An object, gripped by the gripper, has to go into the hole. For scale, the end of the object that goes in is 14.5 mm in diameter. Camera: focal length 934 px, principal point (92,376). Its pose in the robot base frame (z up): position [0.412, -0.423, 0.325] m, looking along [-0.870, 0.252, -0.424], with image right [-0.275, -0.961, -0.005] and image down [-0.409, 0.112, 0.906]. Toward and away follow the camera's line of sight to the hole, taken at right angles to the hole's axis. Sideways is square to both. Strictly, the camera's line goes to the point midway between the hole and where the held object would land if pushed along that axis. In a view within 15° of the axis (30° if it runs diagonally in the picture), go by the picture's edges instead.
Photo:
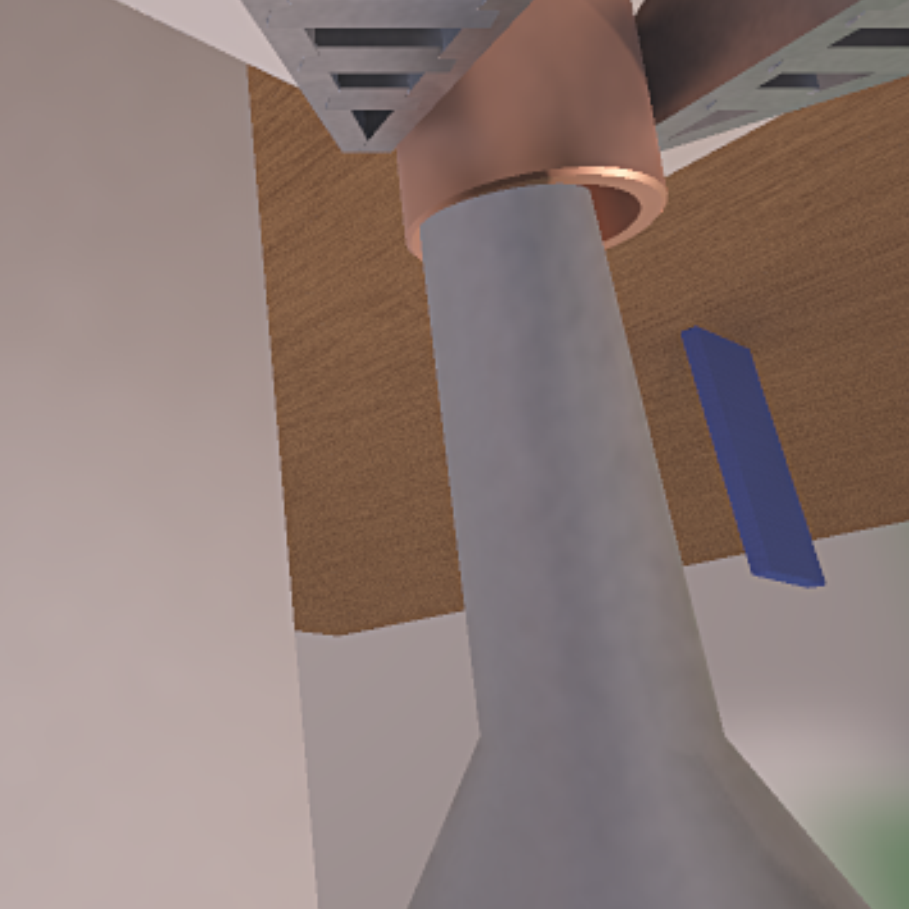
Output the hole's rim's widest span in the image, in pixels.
214
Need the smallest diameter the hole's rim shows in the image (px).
74
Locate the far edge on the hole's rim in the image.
(534,262)
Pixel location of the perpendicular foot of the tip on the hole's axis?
(534,258)
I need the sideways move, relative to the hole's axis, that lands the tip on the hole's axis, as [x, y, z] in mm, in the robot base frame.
[-9.5, -3.6, -1.4]
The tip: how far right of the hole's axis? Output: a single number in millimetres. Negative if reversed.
-1.8
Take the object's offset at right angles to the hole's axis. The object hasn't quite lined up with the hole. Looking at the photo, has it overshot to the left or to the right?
It has overshot to the left.
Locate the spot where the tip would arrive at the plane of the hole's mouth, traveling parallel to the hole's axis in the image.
(497,182)
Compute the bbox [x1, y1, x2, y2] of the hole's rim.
[429, 184, 640, 266]
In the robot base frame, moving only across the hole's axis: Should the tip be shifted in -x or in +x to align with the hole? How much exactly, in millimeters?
9.5 mm -x
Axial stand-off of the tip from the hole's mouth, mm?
2.6 mm
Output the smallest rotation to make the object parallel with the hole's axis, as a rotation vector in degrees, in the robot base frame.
[-4, 7, -1]
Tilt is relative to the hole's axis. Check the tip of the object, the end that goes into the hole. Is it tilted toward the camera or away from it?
Toward the camera
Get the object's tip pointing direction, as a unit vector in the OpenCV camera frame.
[-0.10, -0.98, 0.17]
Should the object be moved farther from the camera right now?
Yes
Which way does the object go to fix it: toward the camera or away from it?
Away from the camera, 10.1 mm.
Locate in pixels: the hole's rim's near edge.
(526,189)
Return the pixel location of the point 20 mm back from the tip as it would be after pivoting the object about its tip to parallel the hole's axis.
(538,486)
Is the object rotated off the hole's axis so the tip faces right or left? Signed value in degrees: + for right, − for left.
-2
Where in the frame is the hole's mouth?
(530,229)
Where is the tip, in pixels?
(502,213)
